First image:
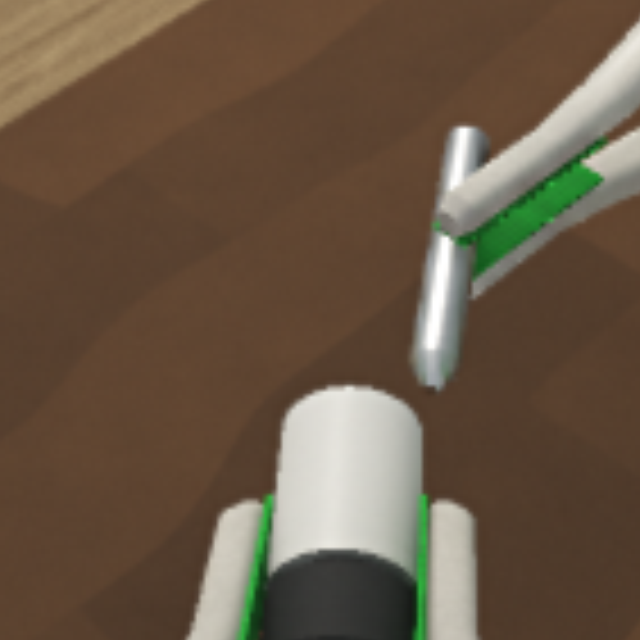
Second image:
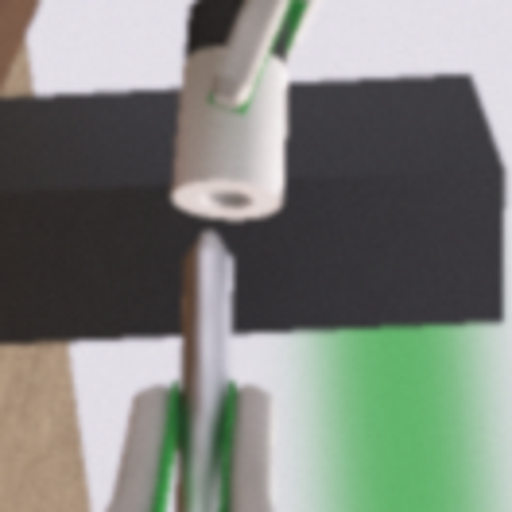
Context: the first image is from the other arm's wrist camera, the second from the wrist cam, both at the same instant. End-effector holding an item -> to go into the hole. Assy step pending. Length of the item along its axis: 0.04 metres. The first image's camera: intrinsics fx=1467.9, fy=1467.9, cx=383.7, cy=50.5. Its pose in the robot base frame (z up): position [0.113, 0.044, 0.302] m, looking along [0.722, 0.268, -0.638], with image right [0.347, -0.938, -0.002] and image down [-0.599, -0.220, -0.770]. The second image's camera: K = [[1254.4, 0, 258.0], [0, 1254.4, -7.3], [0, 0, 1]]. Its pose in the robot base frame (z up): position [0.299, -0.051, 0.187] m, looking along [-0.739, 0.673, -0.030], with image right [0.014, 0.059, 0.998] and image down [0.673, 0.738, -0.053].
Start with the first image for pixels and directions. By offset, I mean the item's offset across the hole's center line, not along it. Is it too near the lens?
No

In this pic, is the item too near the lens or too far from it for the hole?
Too far

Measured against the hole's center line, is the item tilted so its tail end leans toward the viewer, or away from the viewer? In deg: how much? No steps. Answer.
Toward, 3°

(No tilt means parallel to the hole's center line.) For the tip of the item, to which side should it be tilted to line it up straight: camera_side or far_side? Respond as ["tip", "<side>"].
["tip", "camera_side"]
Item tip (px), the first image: (431, 390)
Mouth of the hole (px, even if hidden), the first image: (352, 434)
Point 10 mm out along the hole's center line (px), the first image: (357, 360)
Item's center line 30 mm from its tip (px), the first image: (460, 196)
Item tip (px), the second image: (209, 234)
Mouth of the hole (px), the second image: (226, 200)
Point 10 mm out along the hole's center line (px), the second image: (222, 276)
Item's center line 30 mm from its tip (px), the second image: (201, 492)
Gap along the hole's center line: 7 mm
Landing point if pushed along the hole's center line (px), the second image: (213, 178)
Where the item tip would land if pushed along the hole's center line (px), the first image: (430, 443)
